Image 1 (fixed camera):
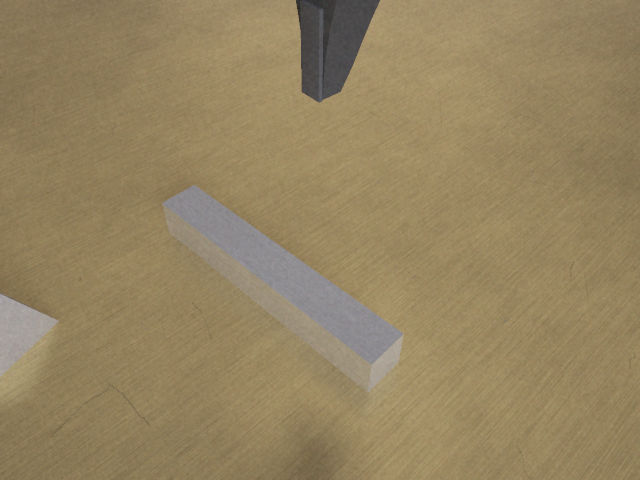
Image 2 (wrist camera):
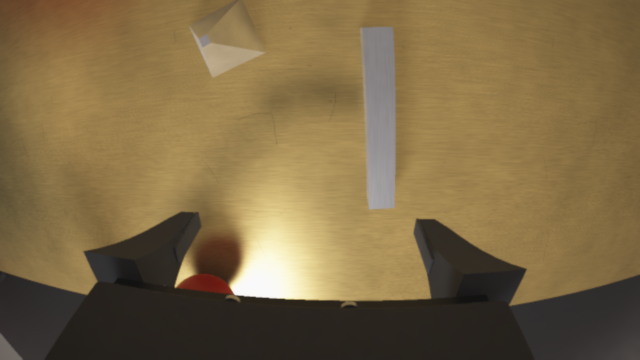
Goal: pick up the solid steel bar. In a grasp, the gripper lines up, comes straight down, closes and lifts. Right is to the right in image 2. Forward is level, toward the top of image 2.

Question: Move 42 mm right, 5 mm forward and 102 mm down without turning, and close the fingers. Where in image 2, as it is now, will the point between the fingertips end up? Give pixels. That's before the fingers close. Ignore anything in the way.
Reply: [373, 138]

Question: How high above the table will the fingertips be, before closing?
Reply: 3 mm

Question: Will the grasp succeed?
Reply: Yes

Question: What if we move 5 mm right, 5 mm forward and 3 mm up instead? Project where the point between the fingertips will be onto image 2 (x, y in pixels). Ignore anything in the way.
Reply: [315, 218]

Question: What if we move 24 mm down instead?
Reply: [308, 197]

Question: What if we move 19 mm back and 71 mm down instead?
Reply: [313, 186]

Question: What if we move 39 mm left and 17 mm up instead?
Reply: [210, 243]
